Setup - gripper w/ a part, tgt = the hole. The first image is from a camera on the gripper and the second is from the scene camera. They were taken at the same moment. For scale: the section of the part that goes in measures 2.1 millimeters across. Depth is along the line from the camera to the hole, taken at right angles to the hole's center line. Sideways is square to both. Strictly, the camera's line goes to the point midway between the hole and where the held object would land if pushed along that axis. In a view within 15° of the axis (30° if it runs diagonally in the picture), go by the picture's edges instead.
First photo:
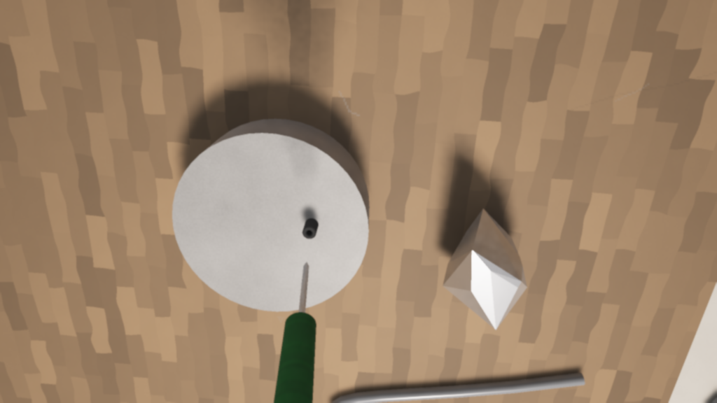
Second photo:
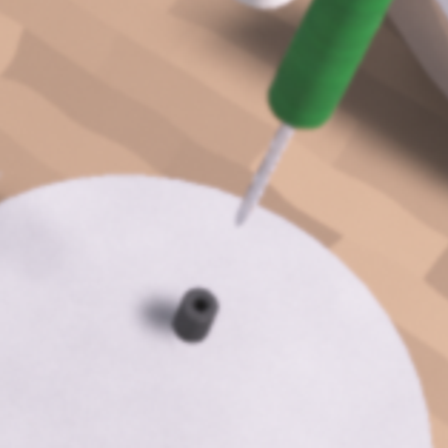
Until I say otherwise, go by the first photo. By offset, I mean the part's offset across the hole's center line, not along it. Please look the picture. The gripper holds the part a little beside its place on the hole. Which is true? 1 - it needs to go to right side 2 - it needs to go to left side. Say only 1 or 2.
2

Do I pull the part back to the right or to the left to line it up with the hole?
left

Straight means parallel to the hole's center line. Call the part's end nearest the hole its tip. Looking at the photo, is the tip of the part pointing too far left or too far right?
It's pointing too far left.

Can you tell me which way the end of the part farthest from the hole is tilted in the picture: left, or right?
Right
